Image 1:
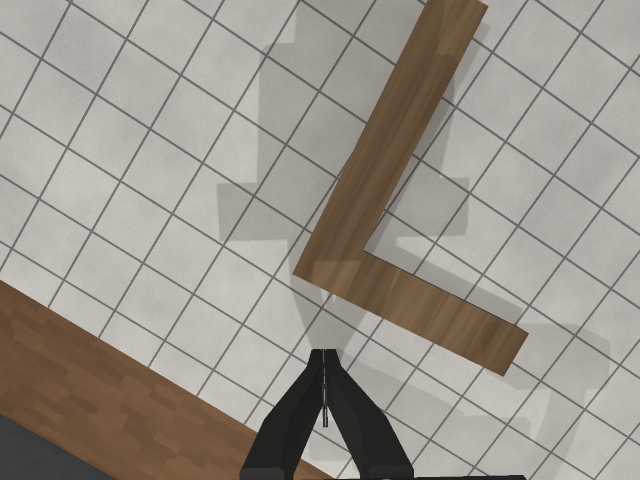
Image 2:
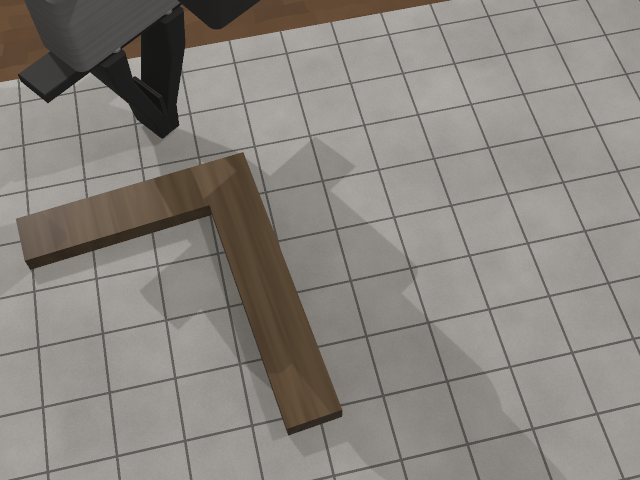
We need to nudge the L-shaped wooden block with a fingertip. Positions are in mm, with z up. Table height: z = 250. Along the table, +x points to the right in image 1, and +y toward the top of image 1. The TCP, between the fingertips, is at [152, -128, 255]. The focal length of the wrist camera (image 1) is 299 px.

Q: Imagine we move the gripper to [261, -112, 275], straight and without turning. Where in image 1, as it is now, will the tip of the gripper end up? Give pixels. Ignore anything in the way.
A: [548, 358]

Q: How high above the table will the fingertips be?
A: 25 mm

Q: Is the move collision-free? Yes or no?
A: Yes

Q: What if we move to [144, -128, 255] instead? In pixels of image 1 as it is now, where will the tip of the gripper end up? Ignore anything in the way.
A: [308, 368]
